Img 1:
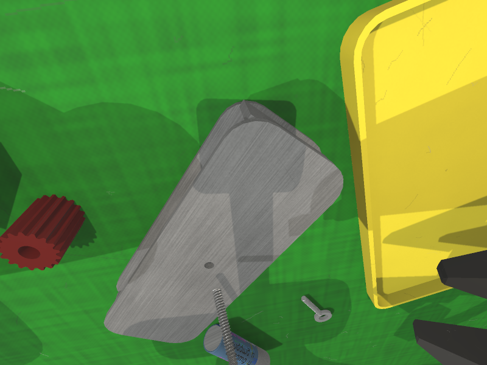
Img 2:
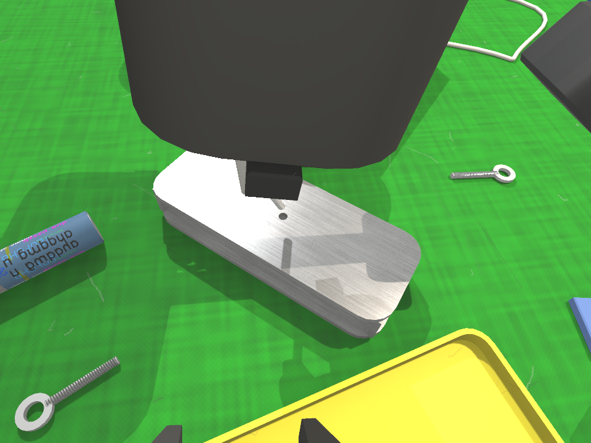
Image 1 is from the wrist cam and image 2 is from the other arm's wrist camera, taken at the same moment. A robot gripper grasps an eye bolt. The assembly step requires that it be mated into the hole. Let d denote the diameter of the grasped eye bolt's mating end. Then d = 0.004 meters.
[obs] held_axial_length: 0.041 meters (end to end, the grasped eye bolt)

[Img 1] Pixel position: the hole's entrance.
[209, 265]
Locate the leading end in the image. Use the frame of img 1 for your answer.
[216, 289]
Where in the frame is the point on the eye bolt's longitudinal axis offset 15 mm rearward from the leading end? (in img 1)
[225, 329]
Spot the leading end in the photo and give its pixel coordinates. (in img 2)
[281, 206]
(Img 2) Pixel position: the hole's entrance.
[283, 216]
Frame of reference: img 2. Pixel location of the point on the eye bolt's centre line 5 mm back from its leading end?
[278, 201]
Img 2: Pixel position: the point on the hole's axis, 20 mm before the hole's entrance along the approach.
[283, 190]
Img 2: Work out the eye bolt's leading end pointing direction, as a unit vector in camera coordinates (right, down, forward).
[0.30, 0.39, 0.87]
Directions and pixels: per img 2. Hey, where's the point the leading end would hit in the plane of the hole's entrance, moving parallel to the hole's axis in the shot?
[281, 220]
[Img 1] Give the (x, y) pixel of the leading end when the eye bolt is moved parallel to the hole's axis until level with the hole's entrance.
[215, 266]
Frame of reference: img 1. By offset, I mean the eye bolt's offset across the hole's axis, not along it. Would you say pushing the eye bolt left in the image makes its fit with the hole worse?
No
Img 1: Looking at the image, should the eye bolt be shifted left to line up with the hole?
Yes
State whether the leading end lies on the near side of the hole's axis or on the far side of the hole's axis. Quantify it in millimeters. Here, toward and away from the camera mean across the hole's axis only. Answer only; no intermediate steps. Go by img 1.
0.7 mm to the far side
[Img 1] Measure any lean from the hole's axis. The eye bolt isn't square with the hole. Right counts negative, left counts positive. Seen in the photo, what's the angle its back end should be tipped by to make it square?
11°
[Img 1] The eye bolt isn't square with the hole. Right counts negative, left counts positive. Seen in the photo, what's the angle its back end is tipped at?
-11°
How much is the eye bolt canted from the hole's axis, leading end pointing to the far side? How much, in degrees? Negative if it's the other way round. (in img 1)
-20
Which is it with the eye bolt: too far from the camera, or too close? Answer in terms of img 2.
Too close to the camera, 2.8 mm.
